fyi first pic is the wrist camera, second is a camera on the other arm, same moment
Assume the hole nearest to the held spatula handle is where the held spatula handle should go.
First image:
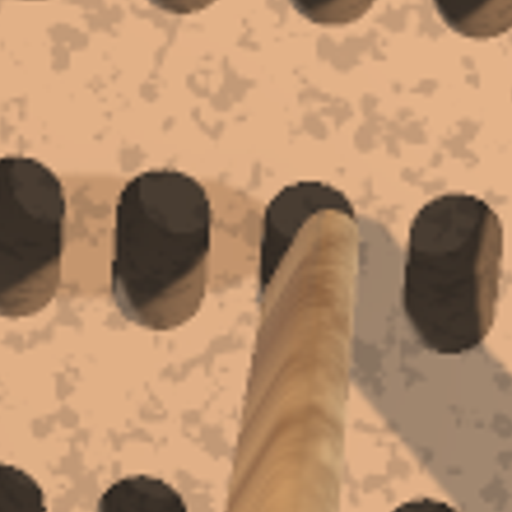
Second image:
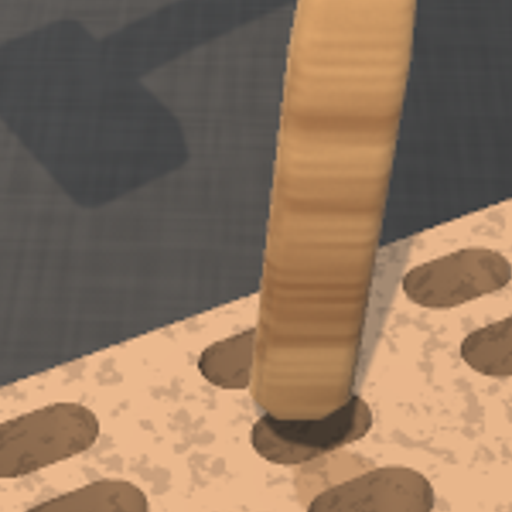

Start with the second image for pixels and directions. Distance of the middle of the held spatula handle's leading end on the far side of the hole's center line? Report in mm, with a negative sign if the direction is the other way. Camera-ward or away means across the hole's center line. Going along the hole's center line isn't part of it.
-0.7

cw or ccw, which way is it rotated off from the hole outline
cw

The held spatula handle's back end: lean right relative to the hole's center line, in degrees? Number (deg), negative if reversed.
4

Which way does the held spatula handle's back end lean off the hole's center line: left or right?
right
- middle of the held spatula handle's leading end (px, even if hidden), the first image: (312, 256)
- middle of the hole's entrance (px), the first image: (306, 262)
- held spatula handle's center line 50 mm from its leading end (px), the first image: (285, 470)
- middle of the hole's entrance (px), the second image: (311, 426)
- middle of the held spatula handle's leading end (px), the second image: (298, 409)
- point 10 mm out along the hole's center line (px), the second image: (314, 378)
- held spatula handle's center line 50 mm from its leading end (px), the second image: (338, 131)
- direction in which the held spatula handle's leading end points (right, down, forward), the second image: [-0.06, 0.77, 0.63]
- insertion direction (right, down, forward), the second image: [0.01, 0.77, 0.63]
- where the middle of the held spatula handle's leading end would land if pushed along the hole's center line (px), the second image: (297, 429)
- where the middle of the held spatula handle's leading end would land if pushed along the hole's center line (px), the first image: (313, 244)

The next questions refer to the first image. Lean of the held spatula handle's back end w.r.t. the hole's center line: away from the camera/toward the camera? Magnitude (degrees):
away, 3°

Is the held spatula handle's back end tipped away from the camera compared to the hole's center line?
yes

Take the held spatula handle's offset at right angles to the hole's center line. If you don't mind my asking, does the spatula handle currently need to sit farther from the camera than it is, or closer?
farther

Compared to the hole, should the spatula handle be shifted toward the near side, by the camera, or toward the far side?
Toward the far side, 2.1 mm.
